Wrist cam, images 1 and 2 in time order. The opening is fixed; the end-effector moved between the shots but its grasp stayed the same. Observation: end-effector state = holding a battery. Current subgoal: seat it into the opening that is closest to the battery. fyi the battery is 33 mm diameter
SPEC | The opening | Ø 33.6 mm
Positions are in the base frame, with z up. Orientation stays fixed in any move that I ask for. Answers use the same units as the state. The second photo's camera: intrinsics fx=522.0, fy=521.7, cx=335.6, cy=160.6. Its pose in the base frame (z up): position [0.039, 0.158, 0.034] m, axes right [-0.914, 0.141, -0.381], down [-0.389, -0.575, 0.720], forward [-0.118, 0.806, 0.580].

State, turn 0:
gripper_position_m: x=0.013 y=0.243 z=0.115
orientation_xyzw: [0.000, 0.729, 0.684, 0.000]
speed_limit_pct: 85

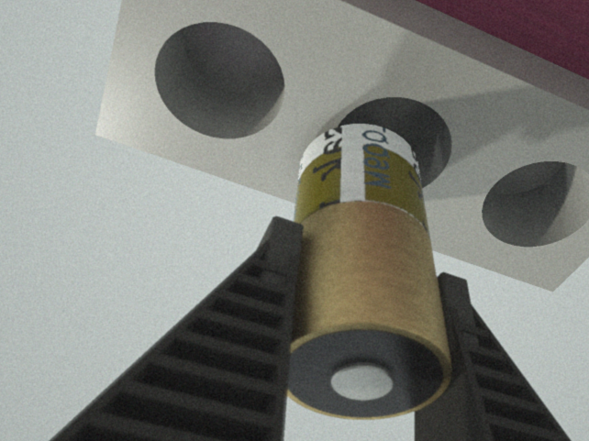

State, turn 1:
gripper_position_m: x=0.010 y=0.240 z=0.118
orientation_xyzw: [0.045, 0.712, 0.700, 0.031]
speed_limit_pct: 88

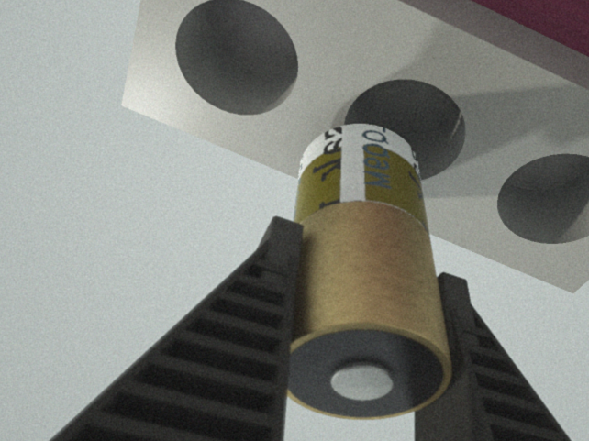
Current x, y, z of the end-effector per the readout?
x=0.010 y=0.240 z=0.118
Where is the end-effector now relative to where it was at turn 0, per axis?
x=-0.003 y=-0.003 z=0.003
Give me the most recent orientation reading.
[0.045, 0.712, 0.700, 0.031]
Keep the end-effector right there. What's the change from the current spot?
x=0.000 y=0.000 z=0.000
